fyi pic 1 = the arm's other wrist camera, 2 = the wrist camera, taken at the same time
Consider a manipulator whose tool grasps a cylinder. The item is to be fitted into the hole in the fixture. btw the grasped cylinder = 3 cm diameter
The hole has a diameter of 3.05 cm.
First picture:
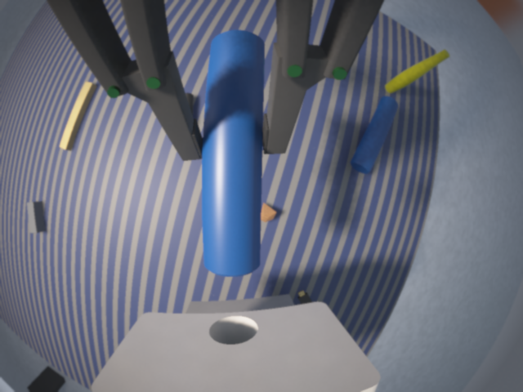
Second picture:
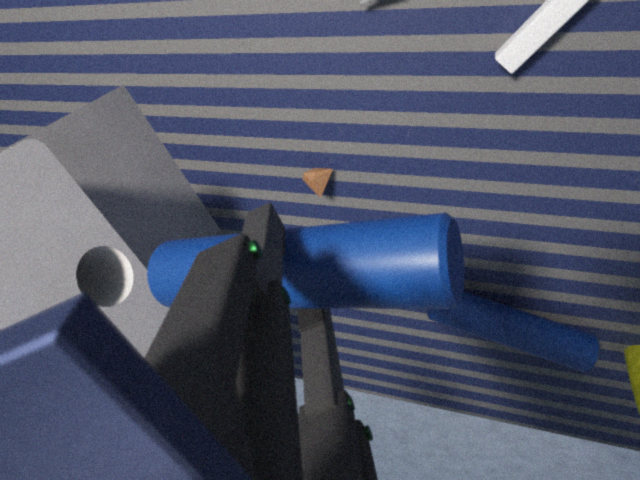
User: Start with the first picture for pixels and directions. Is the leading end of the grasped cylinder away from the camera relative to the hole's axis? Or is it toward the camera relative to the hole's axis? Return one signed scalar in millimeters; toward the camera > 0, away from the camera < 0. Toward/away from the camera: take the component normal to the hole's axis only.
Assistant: 3.1
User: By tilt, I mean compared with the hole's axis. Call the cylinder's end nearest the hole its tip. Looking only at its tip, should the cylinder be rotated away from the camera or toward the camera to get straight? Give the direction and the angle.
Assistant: Toward the camera, 4°
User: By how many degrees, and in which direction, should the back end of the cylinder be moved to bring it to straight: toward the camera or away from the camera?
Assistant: 4°, away from the camera
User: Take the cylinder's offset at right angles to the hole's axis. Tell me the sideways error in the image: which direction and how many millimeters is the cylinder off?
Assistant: Right, 4.4 mm
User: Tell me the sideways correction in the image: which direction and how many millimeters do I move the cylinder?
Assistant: Left, 4.4 mm
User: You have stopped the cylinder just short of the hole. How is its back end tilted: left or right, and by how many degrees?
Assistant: Right, 5°
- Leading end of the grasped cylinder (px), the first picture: x=232, y=266
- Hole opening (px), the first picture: x=233, y=329
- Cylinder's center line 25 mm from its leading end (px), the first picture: x=231, y=221
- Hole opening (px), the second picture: x=106, y=276
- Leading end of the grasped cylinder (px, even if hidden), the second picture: x=172, y=274
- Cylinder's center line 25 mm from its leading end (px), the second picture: x=214, y=271
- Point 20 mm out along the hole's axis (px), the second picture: x=132, y=270
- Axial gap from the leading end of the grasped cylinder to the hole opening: 44.8 mm
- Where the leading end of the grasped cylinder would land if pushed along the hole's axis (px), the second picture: x=108, y=286
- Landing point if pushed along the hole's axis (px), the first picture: x=240, y=331
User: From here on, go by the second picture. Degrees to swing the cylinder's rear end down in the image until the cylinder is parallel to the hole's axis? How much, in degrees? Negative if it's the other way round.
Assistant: -6
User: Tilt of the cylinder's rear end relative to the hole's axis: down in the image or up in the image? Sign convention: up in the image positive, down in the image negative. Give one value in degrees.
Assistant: -6
